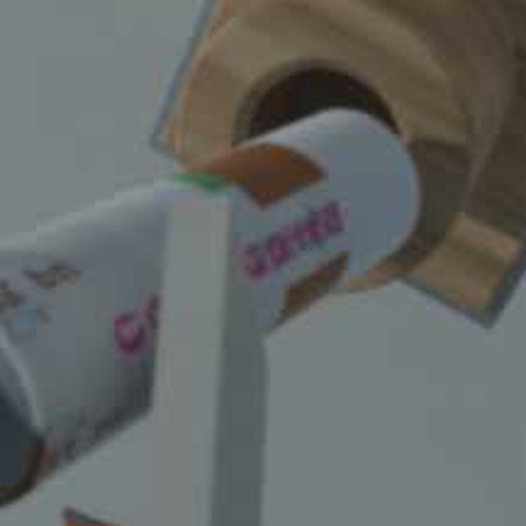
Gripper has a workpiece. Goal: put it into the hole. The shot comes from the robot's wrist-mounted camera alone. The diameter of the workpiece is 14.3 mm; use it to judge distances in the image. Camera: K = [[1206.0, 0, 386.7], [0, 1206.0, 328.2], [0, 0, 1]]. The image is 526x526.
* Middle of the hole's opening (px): [320, 151]
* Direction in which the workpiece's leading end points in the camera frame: [0.44, -0.35, 0.83]
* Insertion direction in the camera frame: [0.18, -0.36, 0.91]
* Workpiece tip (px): [351, 186]
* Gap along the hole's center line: 4.4 mm

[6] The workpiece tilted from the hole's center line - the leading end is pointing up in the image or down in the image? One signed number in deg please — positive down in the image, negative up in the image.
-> -1
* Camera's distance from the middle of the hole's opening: 11.6 cm
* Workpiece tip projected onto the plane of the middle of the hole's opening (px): [360, 174]

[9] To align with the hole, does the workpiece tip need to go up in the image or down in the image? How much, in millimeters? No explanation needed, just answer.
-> 2.1 mm up

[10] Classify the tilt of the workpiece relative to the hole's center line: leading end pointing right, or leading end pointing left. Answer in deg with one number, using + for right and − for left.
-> +16
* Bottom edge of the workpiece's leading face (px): [352, 259]
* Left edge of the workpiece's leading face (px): [284, 177]
